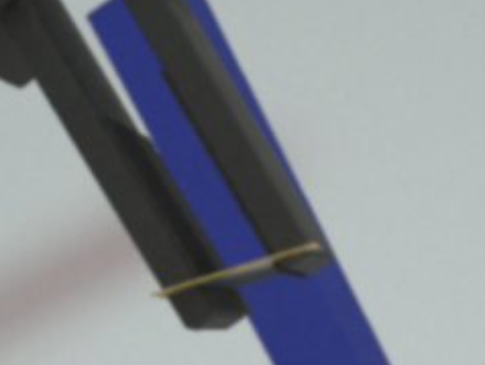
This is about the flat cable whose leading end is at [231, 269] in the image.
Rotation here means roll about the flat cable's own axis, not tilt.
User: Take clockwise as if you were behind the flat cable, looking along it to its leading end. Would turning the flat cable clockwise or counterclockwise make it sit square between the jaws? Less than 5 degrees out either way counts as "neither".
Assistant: clockwise
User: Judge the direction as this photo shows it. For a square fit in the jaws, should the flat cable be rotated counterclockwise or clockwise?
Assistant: counterclockwise
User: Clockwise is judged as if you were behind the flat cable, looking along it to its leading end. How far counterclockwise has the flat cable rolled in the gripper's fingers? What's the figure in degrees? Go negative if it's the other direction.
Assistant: 15
